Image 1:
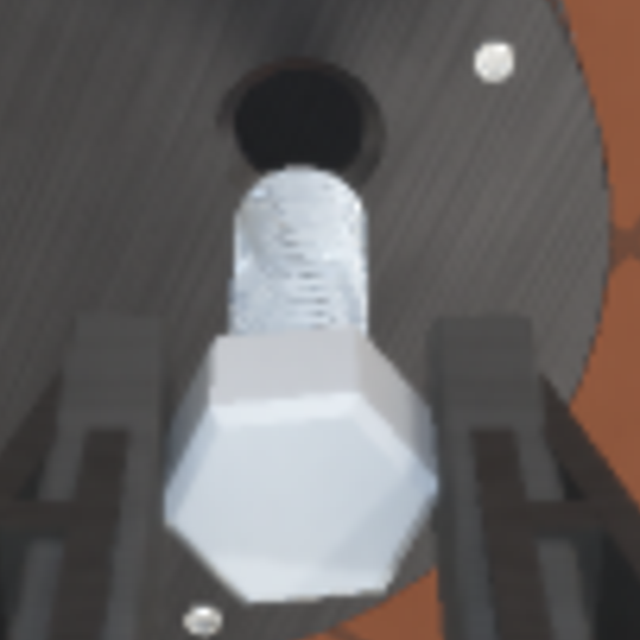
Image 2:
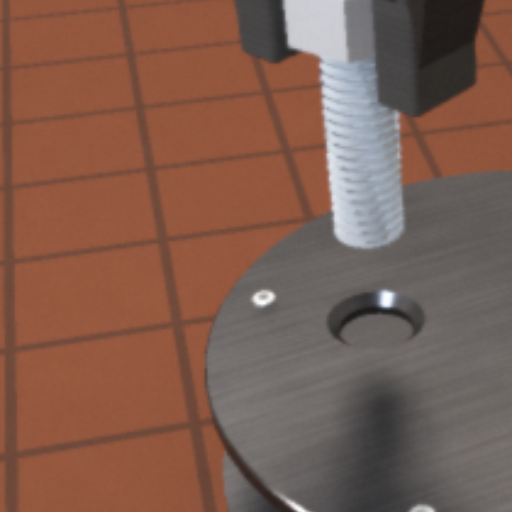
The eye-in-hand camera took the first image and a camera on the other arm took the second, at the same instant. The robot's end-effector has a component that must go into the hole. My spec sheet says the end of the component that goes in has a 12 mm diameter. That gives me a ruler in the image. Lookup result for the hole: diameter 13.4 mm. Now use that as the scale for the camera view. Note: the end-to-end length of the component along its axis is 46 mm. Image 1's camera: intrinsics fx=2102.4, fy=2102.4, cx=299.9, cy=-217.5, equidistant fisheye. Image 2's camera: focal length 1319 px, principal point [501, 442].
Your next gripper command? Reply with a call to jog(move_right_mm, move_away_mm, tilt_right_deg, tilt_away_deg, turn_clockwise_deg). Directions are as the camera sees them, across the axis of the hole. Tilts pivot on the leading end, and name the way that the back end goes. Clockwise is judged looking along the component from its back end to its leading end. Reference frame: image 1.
jog(-0.1, 0.0, 0, 0, 0)
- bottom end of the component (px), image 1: [300, 221]
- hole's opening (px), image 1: [299, 135]
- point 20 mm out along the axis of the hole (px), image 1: [299, 230]
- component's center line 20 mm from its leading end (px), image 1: [299, 332]
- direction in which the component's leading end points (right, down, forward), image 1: [0.00, -0.28, 0.96]
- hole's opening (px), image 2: [376, 319]
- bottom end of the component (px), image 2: [369, 231]
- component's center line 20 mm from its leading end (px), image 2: [361, 122]
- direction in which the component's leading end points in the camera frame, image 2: [-0.01, 0.75, 0.66]
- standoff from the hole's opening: 18 mm
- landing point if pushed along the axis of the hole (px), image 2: [375, 319]
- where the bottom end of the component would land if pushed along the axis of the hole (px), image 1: [300, 136]
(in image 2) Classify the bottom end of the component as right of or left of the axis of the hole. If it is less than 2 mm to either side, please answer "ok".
ok
